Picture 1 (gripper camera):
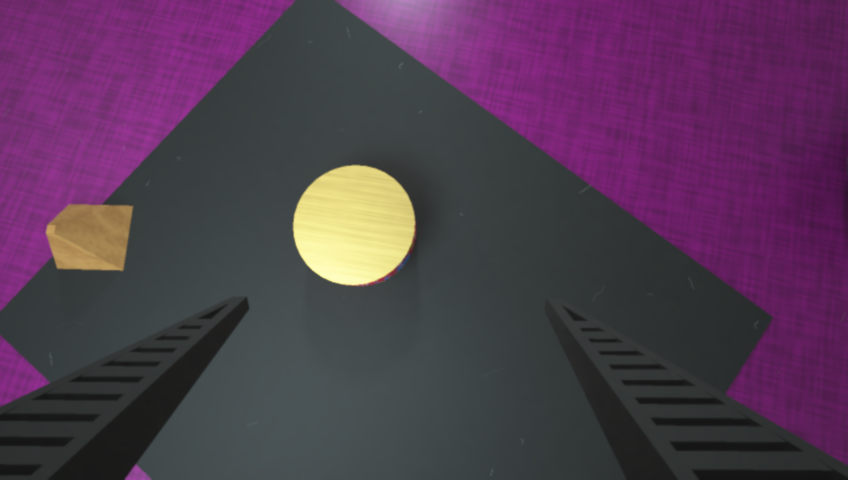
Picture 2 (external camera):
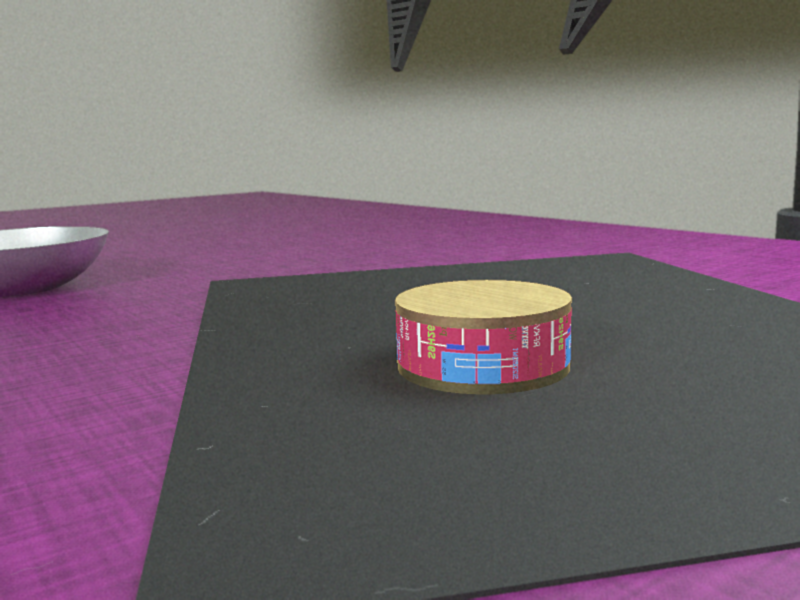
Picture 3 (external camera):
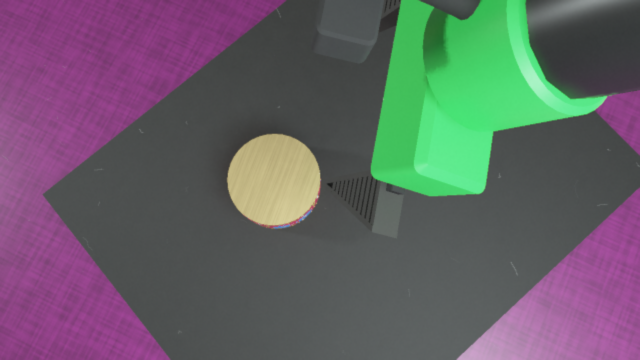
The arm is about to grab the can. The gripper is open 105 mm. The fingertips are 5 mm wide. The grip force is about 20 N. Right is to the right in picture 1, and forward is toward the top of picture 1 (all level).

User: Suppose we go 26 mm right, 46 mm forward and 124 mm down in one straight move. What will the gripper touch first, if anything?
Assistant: The can
